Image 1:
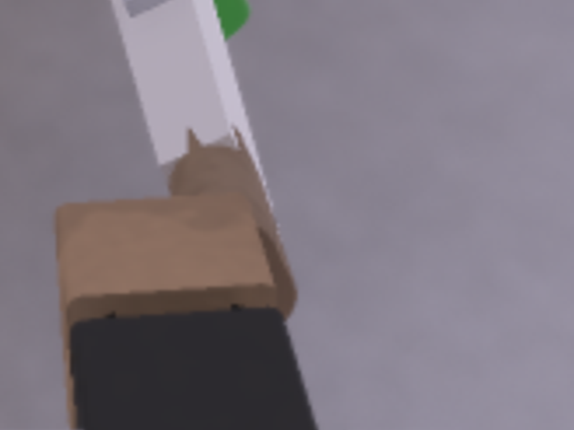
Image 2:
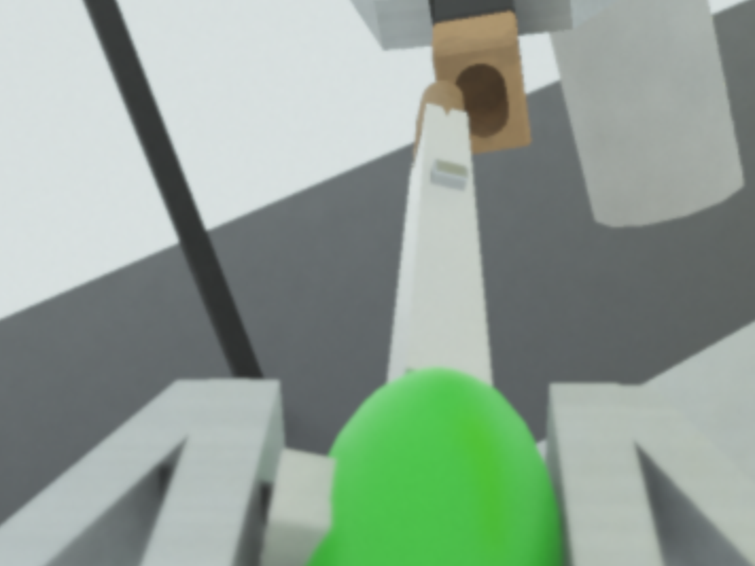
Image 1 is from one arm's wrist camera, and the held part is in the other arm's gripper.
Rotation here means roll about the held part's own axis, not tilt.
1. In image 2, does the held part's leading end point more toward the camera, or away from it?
Away

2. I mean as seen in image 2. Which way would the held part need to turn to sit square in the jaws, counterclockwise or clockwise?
Counterclockwise

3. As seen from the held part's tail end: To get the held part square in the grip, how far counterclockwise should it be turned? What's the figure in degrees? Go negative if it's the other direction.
13

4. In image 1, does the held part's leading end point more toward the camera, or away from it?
Toward

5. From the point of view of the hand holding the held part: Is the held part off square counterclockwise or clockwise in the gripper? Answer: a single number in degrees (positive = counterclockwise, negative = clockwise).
-13
